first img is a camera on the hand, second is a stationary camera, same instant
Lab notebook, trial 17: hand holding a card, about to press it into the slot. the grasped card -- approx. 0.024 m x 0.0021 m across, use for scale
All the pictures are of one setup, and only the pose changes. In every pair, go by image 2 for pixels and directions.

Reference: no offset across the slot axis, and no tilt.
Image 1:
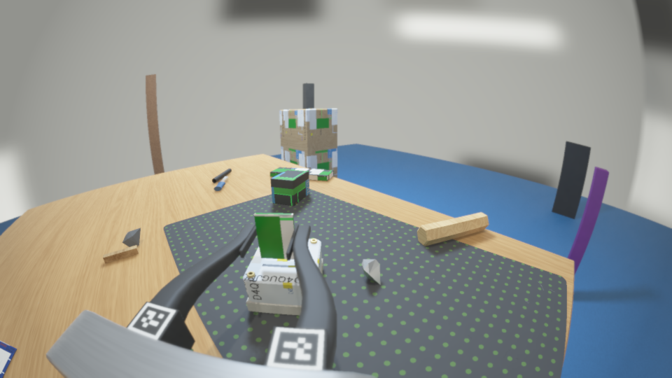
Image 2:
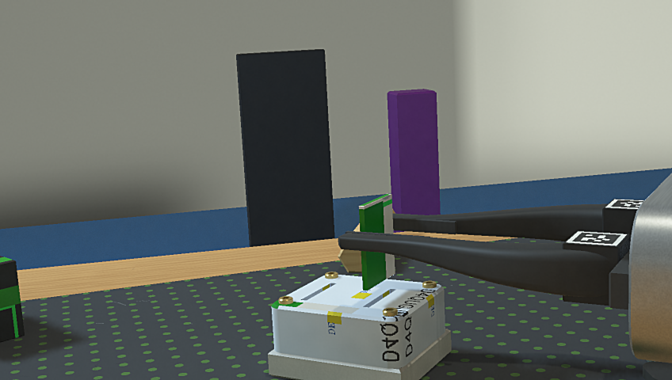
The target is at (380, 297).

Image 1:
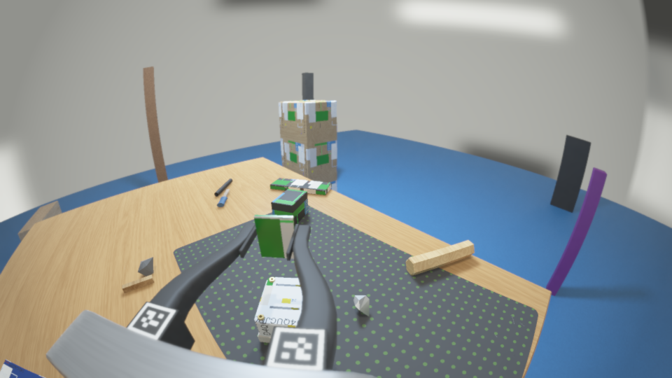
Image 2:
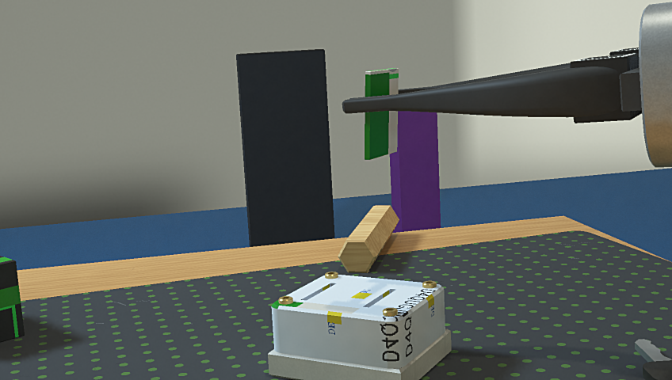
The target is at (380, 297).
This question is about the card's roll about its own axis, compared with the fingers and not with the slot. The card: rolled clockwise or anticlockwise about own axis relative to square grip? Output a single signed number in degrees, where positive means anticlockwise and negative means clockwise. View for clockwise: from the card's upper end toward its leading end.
0

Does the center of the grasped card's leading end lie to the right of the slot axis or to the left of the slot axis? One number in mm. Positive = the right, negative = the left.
2.8

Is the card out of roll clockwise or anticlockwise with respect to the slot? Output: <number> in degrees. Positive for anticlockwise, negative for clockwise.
0

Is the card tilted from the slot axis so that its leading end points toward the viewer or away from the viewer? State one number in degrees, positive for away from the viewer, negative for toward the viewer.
0

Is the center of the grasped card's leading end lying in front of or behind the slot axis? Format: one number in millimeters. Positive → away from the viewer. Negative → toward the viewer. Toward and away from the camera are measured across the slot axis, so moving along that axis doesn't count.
3.0

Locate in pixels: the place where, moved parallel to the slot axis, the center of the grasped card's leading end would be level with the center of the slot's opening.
(387, 295)

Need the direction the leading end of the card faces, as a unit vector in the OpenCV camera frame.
[0.00, 0.98, 0.19]

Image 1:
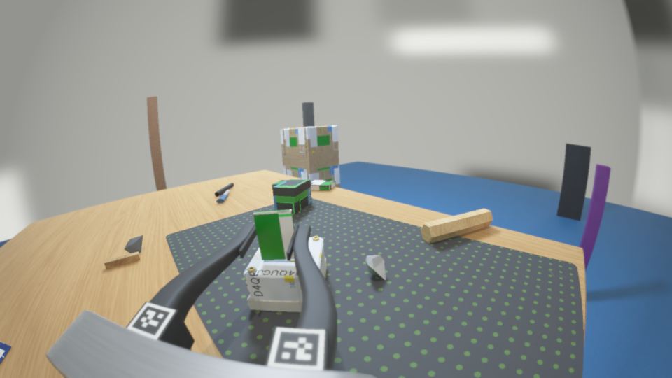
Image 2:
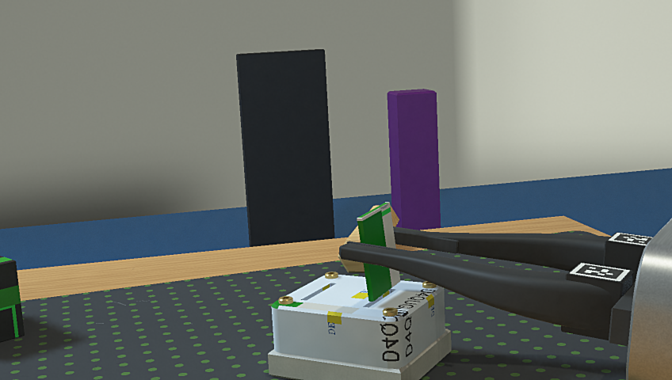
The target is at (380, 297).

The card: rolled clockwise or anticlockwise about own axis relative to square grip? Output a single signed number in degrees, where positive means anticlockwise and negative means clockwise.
0

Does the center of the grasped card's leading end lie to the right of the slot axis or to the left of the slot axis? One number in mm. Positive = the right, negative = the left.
2.0

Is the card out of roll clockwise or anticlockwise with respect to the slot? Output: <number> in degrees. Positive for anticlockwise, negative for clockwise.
0

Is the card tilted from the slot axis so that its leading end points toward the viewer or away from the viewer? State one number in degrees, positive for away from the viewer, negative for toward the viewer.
0

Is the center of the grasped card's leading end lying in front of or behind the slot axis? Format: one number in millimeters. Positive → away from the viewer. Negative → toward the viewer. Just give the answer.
-1.1

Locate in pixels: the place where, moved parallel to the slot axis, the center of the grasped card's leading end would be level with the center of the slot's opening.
(385, 298)

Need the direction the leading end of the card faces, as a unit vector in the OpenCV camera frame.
[0.14, 0.97, 0.18]

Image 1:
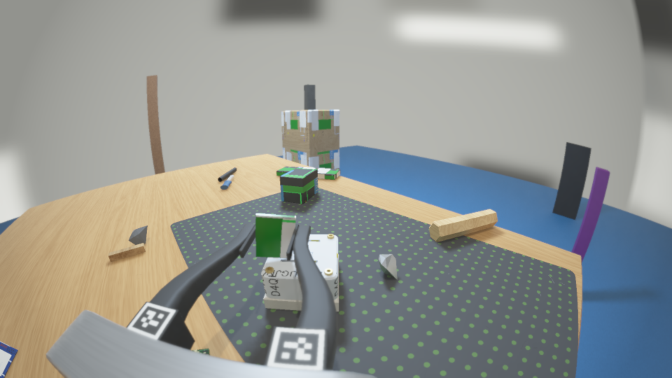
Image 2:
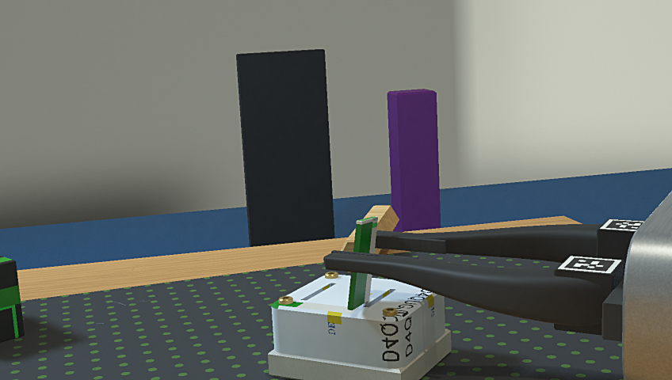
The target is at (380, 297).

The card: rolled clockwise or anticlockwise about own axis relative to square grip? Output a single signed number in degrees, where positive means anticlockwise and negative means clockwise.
12

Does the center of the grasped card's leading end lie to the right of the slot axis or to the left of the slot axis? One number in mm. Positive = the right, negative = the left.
-8.1

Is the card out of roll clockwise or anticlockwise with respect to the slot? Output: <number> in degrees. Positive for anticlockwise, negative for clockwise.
12

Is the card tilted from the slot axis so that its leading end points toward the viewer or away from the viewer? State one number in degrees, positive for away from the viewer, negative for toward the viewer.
-7

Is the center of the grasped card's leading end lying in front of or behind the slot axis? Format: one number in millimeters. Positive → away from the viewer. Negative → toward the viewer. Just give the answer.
-14.4

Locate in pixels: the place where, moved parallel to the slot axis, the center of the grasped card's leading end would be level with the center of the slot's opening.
(358, 310)

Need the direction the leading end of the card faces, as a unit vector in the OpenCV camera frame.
[-0.10, 0.99, 0.07]

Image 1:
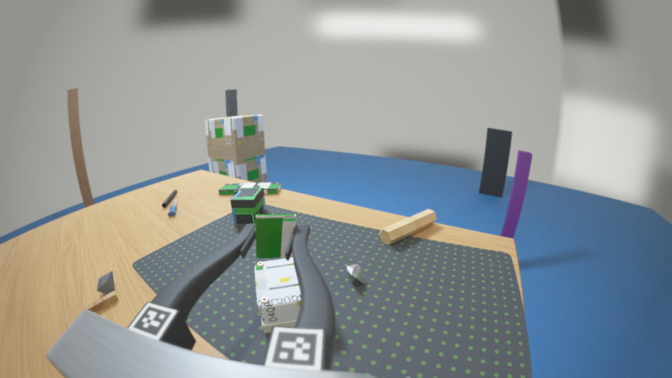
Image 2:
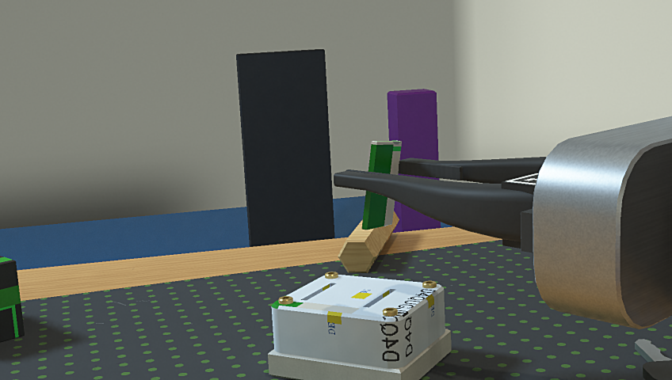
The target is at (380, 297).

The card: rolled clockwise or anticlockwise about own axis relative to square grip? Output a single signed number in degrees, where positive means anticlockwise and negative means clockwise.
21

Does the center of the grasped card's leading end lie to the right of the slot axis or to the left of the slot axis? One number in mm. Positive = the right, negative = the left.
0.1

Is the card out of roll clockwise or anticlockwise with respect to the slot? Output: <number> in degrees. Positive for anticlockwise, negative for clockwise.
3

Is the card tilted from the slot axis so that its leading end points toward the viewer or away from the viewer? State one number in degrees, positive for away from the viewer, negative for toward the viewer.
-4

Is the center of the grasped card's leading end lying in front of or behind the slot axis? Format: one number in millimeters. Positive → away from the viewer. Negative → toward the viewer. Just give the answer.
-5.5

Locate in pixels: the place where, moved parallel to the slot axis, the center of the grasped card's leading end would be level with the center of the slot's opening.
(380, 302)

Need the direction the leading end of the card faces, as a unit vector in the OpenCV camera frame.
[-0.11, 0.99, 0.11]
